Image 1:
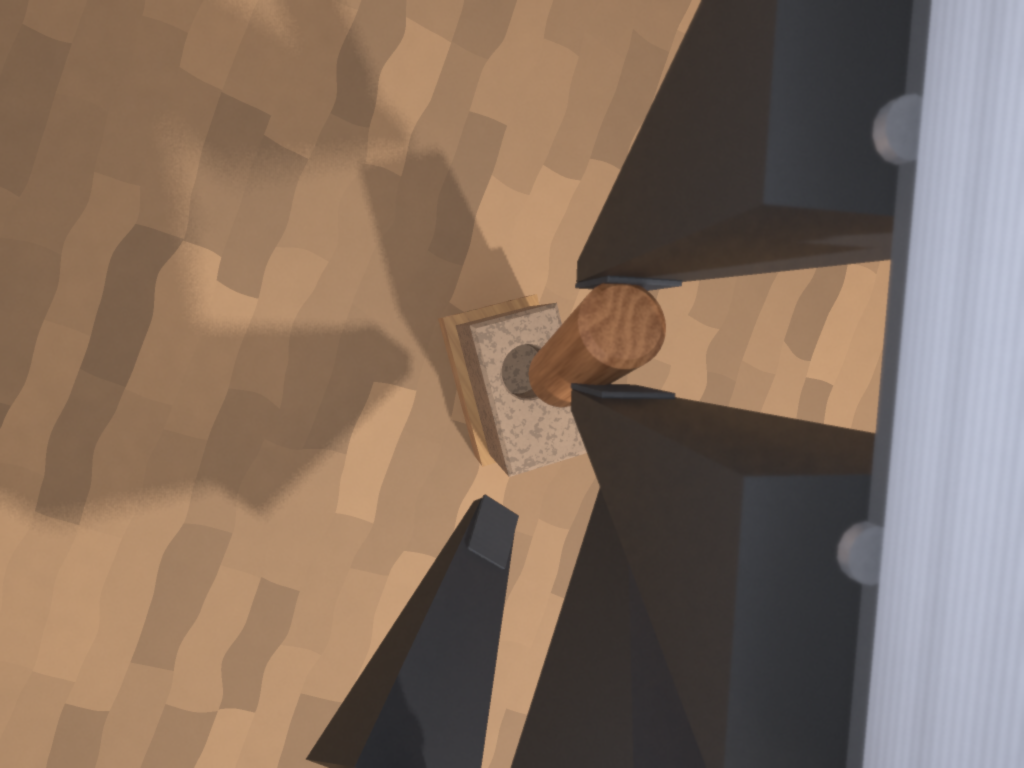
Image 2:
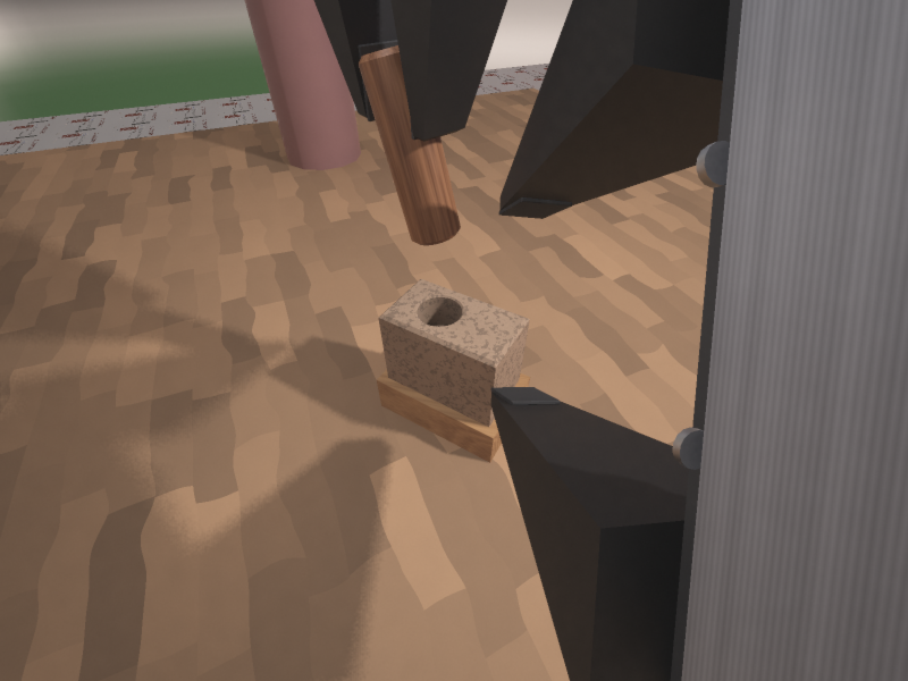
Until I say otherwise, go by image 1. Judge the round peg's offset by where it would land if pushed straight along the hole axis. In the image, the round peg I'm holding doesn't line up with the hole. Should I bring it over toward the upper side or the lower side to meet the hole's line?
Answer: lower

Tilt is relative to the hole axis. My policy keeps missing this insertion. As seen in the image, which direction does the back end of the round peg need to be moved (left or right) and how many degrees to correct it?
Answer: Right, 3 degrees

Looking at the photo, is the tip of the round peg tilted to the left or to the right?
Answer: To the right.

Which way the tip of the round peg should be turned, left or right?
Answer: It should be turned to the left.

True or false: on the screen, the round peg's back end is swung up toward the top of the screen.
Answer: True
